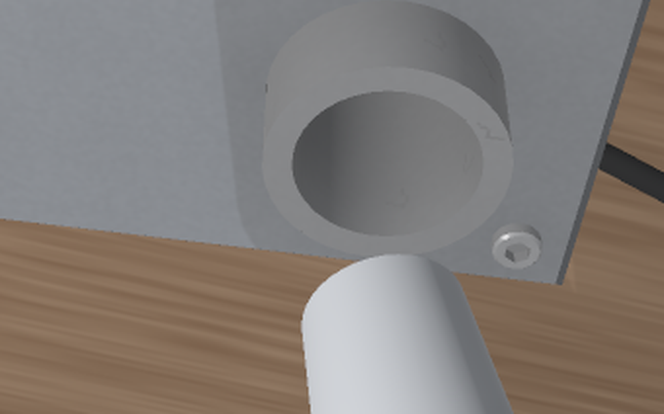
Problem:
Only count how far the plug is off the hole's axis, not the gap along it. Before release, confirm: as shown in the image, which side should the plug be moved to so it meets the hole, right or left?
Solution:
Right

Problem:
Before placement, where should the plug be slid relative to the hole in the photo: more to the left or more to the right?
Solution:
It should be slid more to the right.

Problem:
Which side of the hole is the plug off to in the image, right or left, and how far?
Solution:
Left, 0.6 mm

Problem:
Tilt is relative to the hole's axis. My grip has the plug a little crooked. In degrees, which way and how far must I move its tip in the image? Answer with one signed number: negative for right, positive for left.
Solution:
-10°

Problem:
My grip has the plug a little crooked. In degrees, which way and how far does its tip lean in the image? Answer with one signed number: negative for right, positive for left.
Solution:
10°

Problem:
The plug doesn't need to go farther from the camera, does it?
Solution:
Yes, it does.

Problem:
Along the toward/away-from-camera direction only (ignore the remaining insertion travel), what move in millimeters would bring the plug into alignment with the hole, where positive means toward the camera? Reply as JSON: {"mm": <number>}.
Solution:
{"mm": -2.5}
